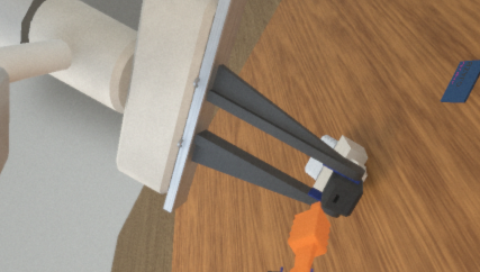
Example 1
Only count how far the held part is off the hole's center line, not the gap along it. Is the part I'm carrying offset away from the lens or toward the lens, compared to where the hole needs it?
It's offset toward the lens.

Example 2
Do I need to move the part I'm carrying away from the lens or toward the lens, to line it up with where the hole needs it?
I need to move it away from the lens.

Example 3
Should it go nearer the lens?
No

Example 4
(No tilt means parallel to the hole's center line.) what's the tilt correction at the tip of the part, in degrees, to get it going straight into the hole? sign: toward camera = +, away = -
-3°

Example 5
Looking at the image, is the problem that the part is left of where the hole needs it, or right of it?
It's left of it.

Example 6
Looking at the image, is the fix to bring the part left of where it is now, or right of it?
The fix is to bring it right.

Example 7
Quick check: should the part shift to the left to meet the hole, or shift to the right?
It should shift to the right.

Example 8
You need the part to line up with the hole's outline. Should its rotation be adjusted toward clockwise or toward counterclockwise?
It should be adjusted toward counterclockwise.
